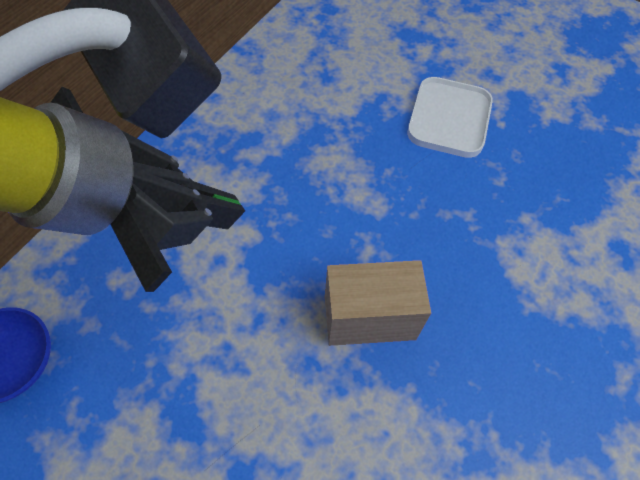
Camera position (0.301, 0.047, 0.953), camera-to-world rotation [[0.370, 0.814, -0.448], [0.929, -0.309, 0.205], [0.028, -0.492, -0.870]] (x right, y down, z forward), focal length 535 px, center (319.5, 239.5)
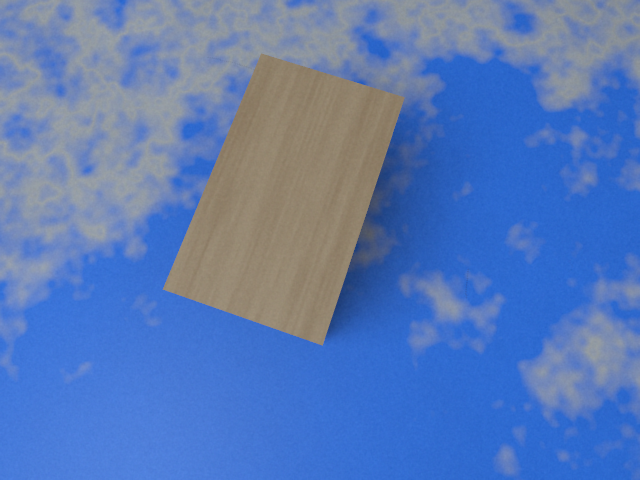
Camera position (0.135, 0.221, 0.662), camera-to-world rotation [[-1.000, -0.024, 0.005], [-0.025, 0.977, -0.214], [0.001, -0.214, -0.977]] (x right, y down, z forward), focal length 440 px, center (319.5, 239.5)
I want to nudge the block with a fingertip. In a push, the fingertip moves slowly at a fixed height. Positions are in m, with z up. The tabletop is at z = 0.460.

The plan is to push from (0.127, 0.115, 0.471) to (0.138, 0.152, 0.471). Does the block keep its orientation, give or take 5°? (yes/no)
yes
